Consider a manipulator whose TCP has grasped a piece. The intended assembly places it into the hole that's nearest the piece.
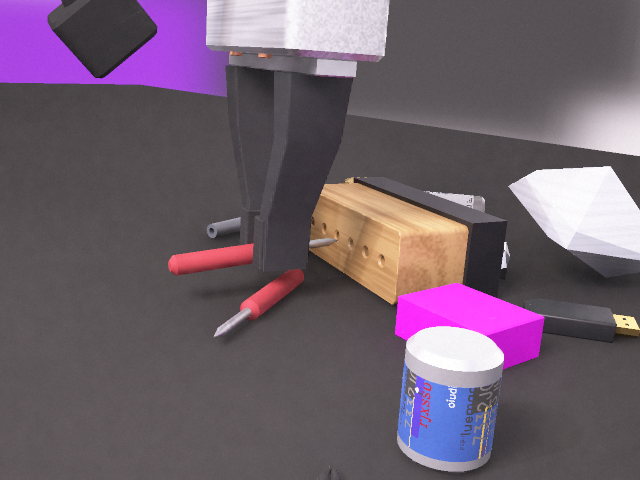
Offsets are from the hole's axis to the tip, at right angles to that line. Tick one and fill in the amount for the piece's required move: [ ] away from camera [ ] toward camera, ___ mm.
Away from camera, 3.1 mm
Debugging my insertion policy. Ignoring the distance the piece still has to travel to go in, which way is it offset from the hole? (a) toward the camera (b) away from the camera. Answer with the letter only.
a
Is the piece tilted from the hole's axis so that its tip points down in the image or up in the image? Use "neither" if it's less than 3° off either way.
Up
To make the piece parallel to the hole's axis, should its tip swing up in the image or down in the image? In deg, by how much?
3.8° down
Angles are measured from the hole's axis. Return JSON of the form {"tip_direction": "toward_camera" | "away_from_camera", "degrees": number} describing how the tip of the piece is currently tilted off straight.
{"tip_direction": "away_from_camera", "degrees": 2.2}
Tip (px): (338, 240)
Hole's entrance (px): (350, 243)
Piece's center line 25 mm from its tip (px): (288, 247)
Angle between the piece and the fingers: 93.9°
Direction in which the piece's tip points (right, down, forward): [0.87, -0.13, 0.47]
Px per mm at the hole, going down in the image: 2.2
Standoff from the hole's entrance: 7.7 mm
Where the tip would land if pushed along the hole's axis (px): (353, 239)
